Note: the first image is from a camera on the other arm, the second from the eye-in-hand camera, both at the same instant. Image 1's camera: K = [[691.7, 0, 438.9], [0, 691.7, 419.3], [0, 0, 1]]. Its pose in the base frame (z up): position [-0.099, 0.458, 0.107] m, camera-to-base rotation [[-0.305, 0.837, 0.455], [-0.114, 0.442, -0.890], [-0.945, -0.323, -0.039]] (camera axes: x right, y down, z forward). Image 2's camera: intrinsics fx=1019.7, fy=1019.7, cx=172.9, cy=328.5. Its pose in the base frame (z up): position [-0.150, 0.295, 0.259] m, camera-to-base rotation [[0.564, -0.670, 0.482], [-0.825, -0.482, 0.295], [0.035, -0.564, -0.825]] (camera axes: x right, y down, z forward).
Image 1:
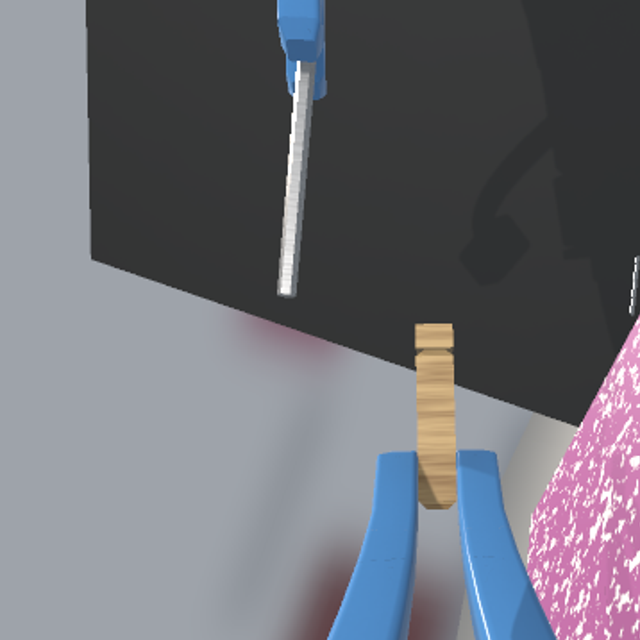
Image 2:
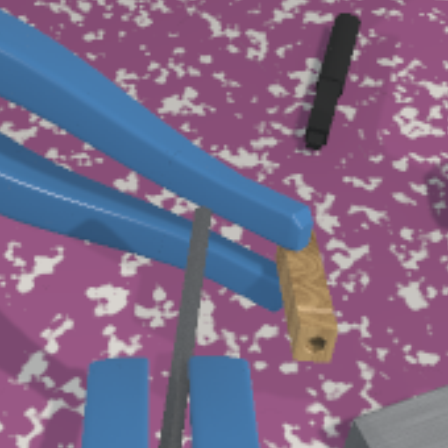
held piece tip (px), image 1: (286, 296)
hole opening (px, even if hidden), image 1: (434, 327)
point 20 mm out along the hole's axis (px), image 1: (431, 232)
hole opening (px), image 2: (315, 345)
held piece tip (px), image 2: (203, 212)
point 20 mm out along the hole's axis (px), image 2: (330, 419)
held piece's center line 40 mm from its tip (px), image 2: (178, 386)
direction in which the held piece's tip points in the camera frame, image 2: [0.10, -0.66, 0.75]
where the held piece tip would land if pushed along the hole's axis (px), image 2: (203, 211)
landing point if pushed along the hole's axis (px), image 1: (286, 298)
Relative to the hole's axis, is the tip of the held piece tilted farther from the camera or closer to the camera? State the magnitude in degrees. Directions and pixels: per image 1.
farther, 7°
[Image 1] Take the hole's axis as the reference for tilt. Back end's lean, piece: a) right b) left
a
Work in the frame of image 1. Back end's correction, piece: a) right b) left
b
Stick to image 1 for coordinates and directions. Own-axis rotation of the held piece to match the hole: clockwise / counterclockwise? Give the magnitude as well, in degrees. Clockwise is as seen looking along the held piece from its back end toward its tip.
Hard to tell from this view: probably between 11° clockwise and 24° counterclockwise. A closer look or another angle would help.
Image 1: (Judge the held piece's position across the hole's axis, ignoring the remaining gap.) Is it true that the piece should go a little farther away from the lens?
Yes
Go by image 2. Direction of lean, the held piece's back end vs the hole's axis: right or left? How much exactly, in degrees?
left, 7°
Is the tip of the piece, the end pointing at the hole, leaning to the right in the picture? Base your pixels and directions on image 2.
Yes
